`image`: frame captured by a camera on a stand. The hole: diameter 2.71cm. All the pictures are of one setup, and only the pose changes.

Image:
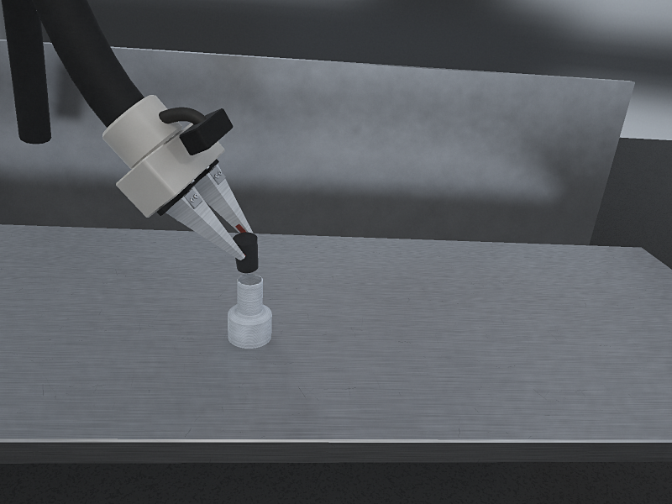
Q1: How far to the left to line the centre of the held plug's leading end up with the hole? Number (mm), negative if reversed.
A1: -3.0
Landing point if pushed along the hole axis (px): (247, 275)

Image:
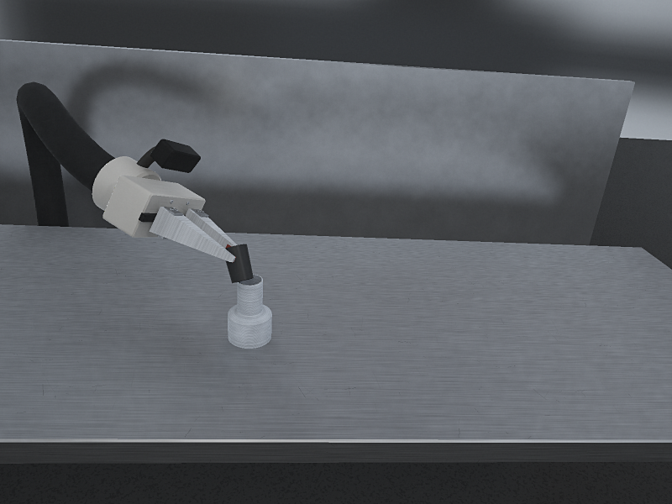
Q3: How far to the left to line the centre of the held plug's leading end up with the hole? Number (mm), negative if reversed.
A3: -8.3
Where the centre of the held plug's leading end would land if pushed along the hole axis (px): (242, 286)

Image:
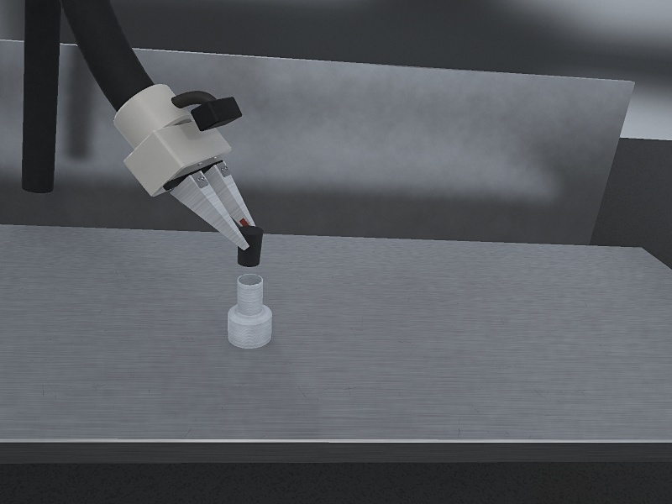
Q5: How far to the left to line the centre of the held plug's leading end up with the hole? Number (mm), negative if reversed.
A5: -2.0
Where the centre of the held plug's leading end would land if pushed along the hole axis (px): (248, 281)

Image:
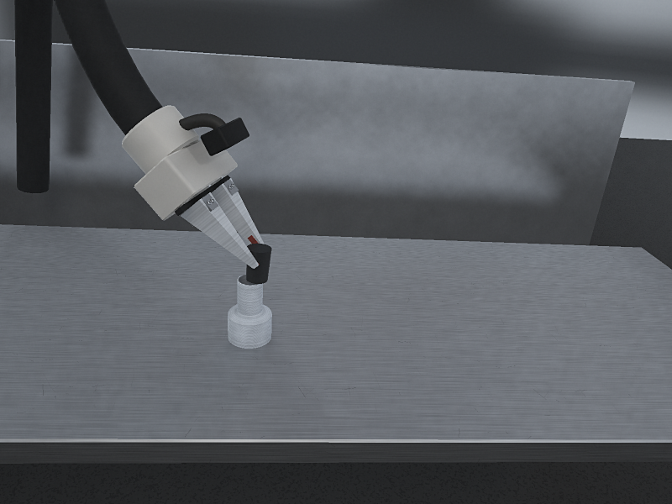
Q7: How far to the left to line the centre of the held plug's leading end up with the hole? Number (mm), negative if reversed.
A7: 7.9
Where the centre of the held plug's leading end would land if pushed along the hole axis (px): (256, 280)

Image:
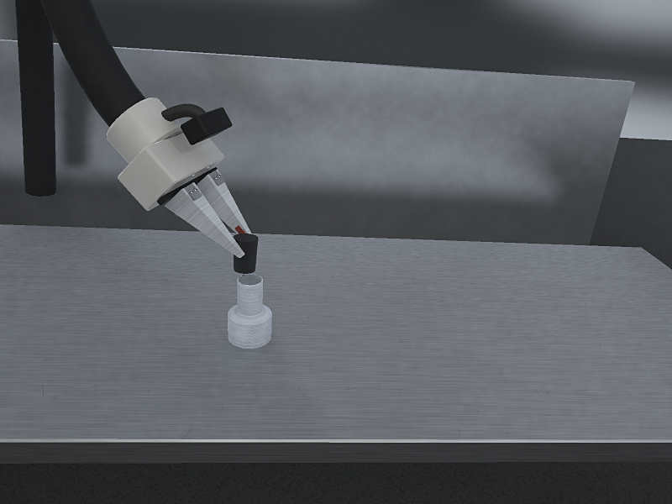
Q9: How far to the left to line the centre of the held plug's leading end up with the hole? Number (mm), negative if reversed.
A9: -6.5
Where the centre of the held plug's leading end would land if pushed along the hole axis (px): (244, 278)

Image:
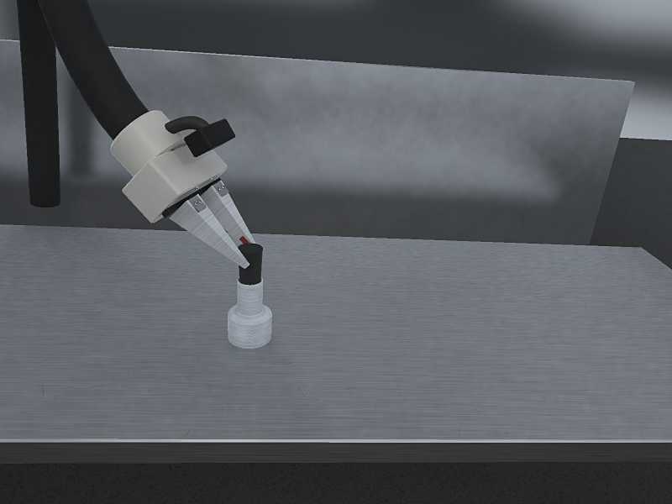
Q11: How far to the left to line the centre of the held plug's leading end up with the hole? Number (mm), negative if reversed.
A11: 0.0
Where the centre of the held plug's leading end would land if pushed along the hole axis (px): (250, 279)
